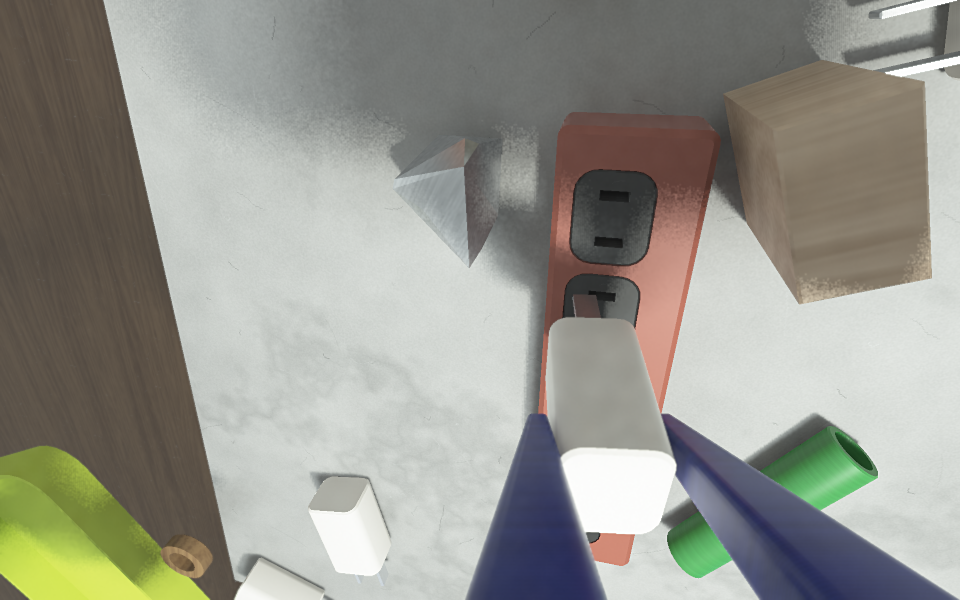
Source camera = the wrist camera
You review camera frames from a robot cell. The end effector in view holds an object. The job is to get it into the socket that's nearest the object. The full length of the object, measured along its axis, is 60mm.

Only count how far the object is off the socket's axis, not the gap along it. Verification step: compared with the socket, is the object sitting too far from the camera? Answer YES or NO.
NO
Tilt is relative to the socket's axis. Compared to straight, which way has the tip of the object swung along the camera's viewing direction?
Toward the camera
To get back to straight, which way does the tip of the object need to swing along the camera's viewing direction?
Away from the camera
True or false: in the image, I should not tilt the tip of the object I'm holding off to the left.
True
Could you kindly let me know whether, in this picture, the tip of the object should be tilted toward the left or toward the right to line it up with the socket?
The tip should be tilted toward the right.
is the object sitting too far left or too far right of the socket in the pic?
too far left
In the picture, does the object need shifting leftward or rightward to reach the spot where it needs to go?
It needs shifting rightward.
